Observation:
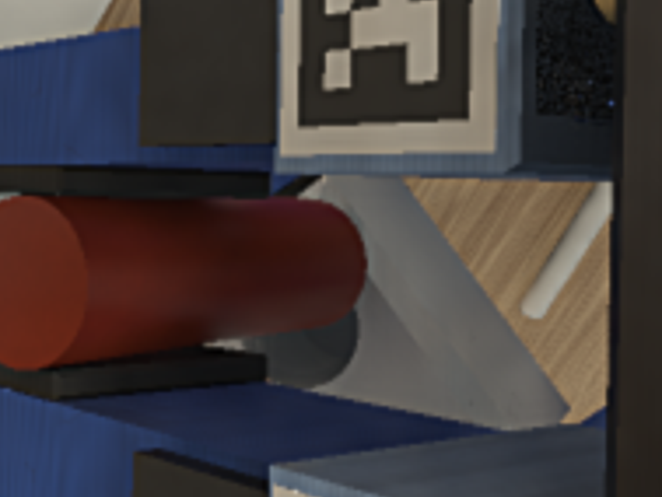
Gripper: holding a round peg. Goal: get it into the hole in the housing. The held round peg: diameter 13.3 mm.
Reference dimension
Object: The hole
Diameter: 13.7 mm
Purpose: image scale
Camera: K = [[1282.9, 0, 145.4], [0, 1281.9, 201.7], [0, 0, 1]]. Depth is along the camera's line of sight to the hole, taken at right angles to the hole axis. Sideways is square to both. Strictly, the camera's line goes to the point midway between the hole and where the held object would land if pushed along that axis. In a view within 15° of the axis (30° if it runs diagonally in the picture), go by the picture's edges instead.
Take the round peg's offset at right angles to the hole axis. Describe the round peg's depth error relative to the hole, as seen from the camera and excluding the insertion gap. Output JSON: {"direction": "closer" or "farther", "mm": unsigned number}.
{"direction": "closer", "mm": 5}
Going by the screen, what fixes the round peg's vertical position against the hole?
Bring it lower
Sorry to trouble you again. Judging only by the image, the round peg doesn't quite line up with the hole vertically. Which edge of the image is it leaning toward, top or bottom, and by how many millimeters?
Top, 5 mm
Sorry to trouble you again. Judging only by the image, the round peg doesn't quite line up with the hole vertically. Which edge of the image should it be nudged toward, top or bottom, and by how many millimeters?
Bottom, 5 mm
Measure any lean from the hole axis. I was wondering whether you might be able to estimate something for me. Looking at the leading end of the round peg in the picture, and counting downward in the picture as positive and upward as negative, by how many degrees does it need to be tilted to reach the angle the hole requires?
-8°
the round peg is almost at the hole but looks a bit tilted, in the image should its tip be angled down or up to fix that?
its tip should be angled up.
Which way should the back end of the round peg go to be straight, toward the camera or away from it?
Toward the camera, by 7°.
